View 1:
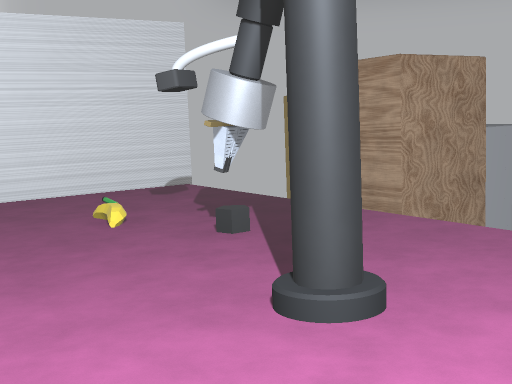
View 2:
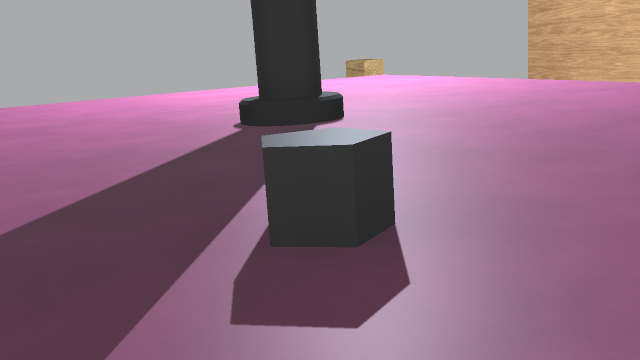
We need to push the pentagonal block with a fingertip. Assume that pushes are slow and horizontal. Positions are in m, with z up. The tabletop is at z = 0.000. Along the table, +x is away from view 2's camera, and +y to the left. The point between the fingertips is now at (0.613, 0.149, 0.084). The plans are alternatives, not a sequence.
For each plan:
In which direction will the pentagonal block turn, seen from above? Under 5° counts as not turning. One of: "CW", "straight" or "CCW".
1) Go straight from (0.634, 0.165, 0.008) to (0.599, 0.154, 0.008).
CW
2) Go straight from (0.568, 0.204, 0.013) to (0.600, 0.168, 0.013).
CW
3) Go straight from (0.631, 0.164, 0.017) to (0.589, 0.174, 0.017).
CCW
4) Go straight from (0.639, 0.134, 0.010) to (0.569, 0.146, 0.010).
CW
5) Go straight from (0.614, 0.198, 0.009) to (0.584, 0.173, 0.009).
CCW
